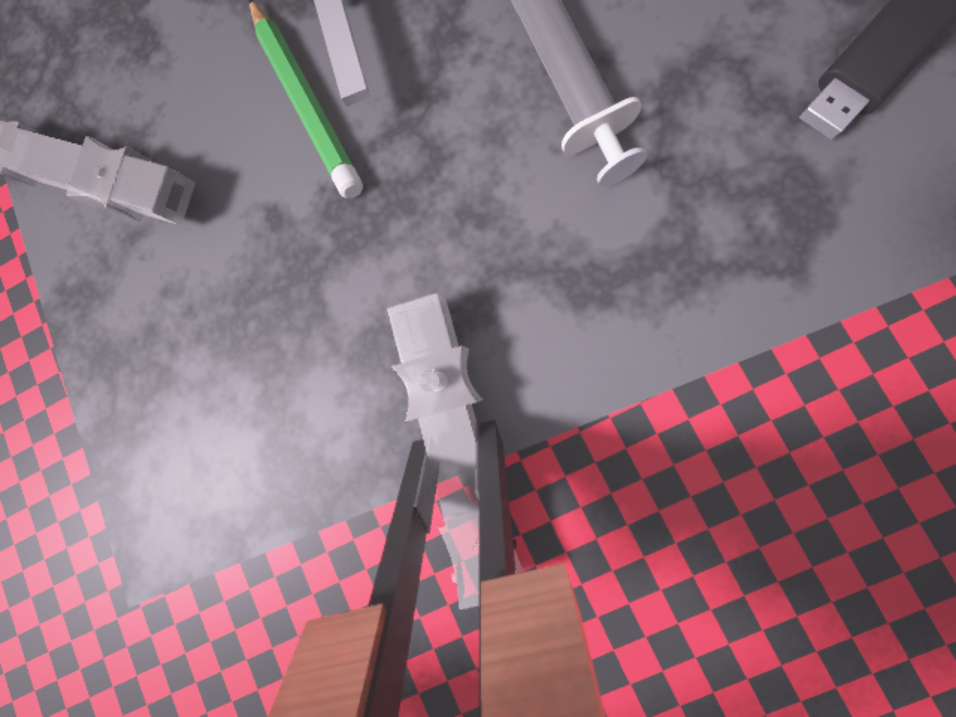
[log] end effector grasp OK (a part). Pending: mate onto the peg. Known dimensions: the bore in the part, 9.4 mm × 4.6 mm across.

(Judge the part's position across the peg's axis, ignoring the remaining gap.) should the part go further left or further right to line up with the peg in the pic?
further left

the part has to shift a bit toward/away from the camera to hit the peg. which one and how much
toward, 5.0 mm
